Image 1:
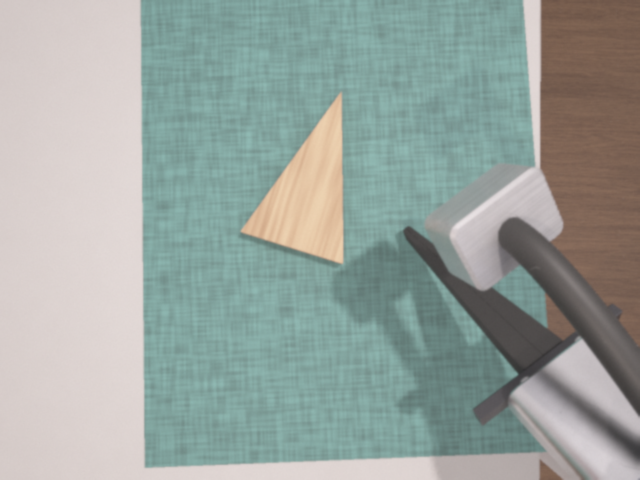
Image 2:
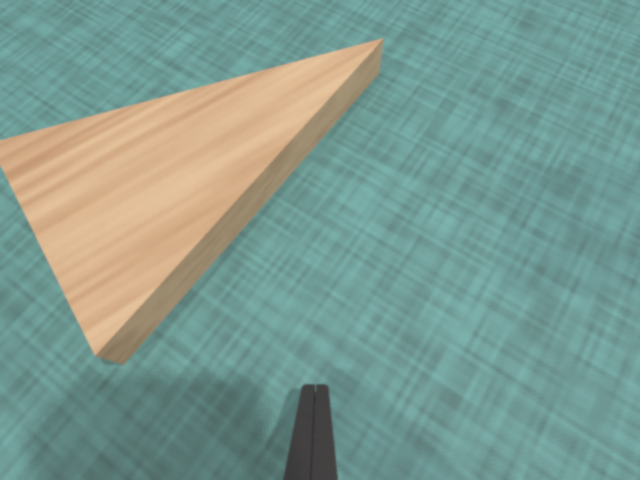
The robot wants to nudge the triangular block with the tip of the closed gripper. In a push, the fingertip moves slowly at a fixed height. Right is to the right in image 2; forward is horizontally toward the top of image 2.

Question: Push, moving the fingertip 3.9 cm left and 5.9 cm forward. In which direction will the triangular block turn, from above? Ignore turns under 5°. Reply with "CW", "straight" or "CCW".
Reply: straight
